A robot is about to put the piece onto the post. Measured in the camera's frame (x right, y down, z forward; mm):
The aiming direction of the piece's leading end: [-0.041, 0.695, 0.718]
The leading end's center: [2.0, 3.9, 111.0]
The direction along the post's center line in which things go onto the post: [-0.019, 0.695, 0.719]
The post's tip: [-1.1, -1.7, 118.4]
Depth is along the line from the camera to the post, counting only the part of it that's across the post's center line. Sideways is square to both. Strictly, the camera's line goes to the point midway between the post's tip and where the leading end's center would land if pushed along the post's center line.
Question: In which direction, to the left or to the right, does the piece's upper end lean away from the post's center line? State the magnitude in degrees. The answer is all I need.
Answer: 1 degree right
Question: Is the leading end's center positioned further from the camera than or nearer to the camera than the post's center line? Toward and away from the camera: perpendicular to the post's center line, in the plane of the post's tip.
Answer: nearer
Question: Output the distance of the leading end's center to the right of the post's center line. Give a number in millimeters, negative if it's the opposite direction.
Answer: 3.3
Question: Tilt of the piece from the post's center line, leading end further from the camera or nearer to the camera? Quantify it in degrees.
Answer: 0 degrees
